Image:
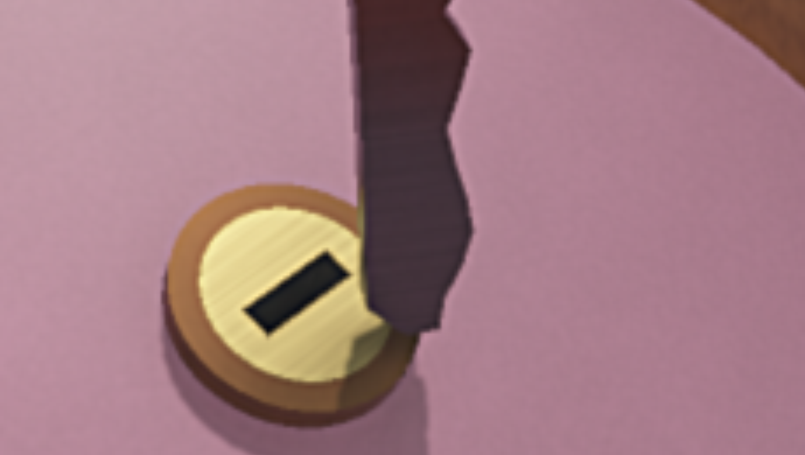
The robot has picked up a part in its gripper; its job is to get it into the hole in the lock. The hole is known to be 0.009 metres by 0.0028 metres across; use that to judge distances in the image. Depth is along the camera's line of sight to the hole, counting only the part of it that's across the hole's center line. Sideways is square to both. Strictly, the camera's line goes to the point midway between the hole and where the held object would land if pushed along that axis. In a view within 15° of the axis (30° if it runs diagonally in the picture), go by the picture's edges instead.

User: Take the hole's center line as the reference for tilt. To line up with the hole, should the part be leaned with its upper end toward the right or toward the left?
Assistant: Its upper end should be leaned toward the right.

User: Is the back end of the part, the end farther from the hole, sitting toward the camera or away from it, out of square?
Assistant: Away from it

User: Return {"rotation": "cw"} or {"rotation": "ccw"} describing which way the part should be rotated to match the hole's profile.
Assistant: {"rotation": "ccw"}

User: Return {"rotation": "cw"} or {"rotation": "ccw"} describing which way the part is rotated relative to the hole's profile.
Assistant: {"rotation": "cw"}

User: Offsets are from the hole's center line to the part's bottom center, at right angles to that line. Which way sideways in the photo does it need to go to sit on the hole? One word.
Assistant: left
